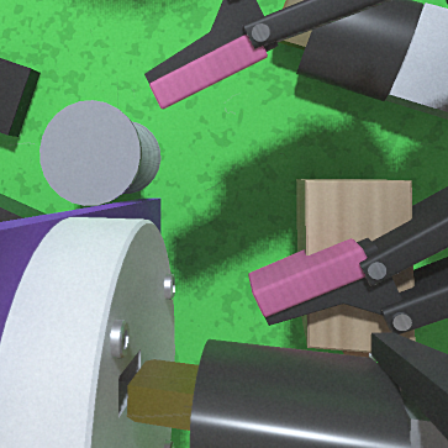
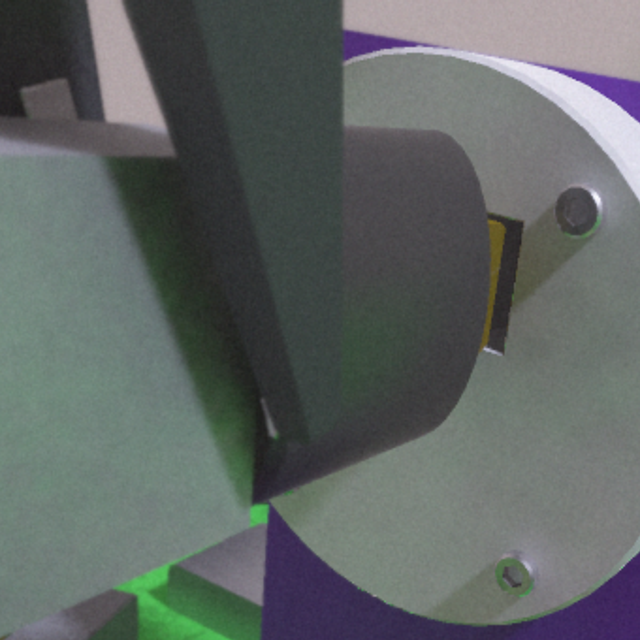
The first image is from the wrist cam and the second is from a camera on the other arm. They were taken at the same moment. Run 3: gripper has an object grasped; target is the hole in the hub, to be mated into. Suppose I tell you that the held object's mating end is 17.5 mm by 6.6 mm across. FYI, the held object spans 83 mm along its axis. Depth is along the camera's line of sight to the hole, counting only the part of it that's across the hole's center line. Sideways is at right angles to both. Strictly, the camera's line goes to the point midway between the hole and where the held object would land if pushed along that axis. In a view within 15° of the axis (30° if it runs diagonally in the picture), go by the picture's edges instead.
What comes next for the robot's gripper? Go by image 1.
Move the object 1.0 mm toward the top of the picture. Then slide it straight in.
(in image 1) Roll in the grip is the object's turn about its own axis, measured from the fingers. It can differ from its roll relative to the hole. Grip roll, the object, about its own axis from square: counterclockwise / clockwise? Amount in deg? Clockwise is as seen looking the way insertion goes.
2.9° clockwise
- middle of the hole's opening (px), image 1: (130, 381)
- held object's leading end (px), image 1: (136, 387)
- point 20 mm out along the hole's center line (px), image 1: (229, 392)
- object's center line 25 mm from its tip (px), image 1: (263, 405)
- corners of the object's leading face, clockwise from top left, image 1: (145, 361), (144, 388), (126, 416), (127, 385)
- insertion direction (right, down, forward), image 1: [-0.96, 0.00, 0.28]
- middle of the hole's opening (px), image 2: (489, 283)
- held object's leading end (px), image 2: (478, 281)
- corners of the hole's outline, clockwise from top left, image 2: (476, 211), (522, 222), (502, 353), (458, 339)
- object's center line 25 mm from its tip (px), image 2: (356, 304)
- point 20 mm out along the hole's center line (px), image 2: (402, 302)
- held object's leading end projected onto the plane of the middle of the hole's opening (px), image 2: (483, 280)
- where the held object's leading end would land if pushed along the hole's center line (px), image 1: (130, 386)
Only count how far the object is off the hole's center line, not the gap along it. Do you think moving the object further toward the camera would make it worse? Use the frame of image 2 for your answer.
No
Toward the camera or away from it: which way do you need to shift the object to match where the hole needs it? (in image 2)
Toward
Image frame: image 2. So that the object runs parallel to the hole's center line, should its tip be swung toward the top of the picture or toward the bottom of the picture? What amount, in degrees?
0.6° up
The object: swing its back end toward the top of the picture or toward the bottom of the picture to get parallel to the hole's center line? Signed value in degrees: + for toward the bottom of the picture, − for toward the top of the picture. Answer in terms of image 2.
0.6
